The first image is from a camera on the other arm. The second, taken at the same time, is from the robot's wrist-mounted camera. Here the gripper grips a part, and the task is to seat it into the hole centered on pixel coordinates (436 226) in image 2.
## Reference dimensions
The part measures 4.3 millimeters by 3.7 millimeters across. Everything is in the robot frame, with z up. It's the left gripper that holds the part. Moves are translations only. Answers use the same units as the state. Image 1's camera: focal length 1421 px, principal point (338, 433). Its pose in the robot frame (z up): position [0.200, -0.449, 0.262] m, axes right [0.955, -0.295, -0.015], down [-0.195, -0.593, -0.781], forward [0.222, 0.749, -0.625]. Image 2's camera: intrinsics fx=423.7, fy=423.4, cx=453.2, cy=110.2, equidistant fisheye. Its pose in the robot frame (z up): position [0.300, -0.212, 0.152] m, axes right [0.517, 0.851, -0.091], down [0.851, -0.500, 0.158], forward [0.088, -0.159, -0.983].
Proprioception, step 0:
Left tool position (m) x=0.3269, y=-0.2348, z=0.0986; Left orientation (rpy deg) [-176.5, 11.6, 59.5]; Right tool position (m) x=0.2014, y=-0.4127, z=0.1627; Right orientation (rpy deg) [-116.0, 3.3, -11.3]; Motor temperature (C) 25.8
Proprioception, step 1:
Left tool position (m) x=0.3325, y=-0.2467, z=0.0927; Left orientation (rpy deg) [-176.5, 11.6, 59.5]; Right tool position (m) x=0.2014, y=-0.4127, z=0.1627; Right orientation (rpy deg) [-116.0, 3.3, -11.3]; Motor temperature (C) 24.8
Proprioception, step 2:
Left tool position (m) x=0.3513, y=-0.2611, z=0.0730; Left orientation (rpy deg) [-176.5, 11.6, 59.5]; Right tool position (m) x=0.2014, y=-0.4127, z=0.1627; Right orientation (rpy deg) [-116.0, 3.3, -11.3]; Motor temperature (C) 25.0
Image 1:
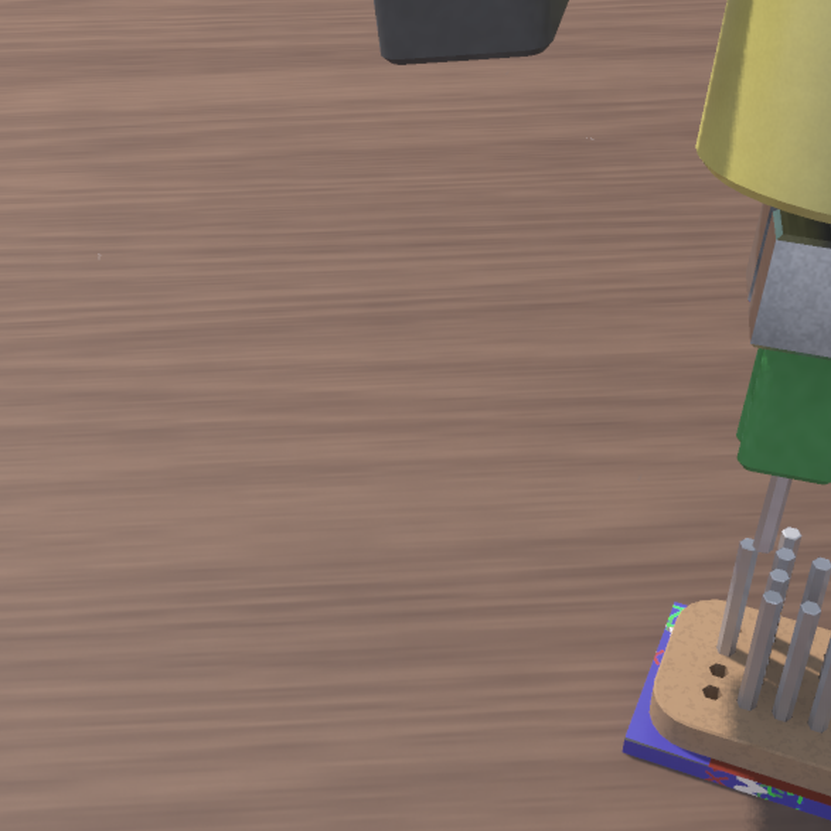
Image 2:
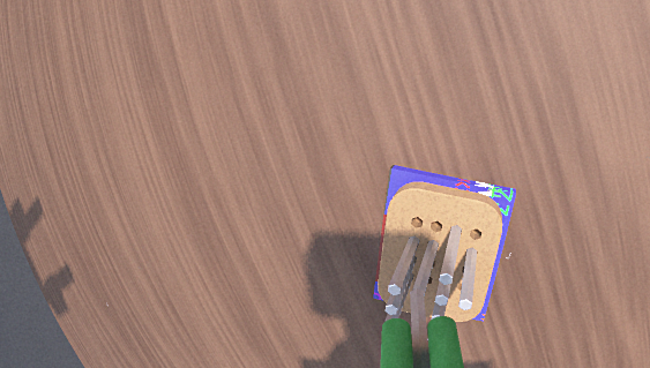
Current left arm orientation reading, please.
[-176.5, 11.6, 59.5]
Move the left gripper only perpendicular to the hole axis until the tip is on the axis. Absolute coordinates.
x=0.3489, y=-0.2591, z=0.0730
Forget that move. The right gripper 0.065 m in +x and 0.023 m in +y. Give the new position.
x=0.2664, y=-0.3897, z=0.1627
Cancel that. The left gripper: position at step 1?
x=0.3325, y=-0.2467, z=0.0927
